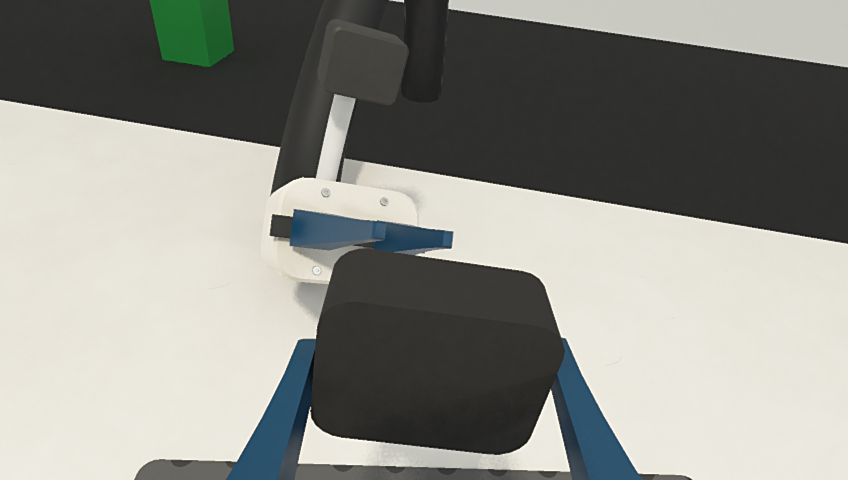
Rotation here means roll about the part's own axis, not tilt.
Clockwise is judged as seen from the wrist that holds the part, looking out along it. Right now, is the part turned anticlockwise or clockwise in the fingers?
Clockwise

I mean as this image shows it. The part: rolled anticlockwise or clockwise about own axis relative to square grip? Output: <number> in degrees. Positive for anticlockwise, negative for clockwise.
-10.3

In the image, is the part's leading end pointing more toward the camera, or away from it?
Away

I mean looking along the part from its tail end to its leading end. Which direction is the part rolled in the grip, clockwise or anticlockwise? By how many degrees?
10.3° clockwise

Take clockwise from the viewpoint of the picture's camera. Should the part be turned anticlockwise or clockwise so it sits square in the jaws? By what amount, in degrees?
10.3° anticlockwise
